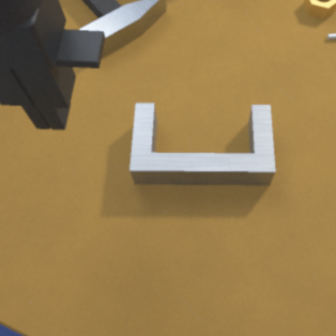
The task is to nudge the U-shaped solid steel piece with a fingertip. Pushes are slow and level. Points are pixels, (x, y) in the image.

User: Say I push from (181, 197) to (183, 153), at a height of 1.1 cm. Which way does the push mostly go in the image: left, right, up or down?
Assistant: up

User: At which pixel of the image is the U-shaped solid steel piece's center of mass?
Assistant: (202, 154)

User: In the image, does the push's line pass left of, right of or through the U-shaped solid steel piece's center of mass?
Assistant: Left of it

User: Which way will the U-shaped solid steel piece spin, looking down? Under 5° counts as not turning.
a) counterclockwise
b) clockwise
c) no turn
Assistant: b
